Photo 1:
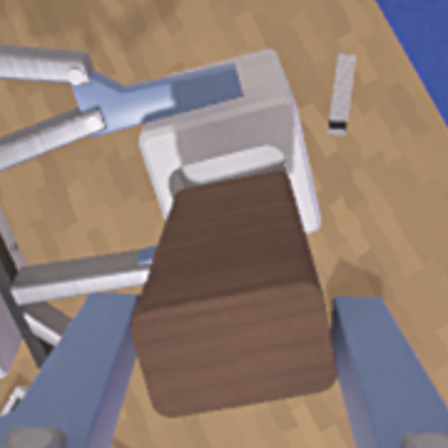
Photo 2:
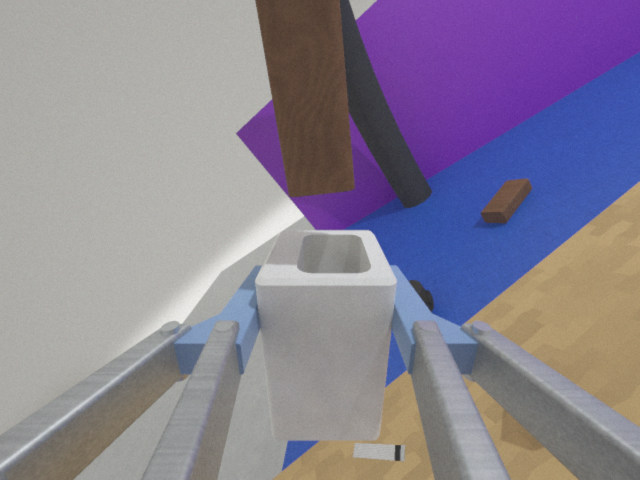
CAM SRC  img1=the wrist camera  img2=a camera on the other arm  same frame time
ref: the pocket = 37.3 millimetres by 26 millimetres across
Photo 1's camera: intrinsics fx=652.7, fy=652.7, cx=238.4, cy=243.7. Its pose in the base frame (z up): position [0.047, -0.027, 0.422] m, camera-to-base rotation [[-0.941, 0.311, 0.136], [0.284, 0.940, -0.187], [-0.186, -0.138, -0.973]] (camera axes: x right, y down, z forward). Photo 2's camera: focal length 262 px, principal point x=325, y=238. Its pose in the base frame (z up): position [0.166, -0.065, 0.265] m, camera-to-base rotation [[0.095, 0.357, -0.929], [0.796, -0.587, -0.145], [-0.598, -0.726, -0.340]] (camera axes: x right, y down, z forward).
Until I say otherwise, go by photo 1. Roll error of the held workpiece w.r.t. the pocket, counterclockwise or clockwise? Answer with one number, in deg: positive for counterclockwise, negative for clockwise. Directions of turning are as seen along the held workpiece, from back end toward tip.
-3
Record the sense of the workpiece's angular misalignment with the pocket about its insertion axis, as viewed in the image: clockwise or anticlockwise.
clockwise
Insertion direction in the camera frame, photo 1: [-0.02, -0.45, 0.89]
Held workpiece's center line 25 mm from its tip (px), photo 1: x=236, y=247
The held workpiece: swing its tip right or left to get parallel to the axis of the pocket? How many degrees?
1 degree left
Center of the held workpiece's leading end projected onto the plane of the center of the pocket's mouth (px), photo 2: x=324, y=248
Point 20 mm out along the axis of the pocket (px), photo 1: x=232, y=221
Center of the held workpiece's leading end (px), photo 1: x=237, y=216
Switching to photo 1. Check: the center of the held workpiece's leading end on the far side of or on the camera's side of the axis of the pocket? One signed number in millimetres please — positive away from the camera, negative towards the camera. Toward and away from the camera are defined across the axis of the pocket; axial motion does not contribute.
-4
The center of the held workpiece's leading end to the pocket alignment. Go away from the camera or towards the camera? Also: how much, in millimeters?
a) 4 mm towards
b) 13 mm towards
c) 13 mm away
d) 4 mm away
d
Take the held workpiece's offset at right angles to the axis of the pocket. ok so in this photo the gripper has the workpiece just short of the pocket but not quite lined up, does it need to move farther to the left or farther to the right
farther to the left
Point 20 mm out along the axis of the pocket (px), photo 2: x=333, y=200
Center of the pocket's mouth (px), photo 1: x=231, y=194
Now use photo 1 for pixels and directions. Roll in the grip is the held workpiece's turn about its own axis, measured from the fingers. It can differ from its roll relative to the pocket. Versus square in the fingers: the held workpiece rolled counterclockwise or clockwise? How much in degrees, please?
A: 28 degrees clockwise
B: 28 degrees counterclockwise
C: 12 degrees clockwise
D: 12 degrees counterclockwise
D
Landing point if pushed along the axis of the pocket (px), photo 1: x=235, y=182
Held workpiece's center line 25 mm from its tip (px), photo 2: x=314, y=111
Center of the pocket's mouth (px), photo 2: x=333, y=250
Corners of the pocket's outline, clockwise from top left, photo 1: x=162, y=171, x=280, y=141, x=298, y=216, x=186, y=243
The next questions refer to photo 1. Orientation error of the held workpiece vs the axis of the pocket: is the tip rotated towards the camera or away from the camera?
Away
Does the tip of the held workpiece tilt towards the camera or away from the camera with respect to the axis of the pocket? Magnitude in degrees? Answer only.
7 degrees away
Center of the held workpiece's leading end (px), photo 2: x=323, y=185
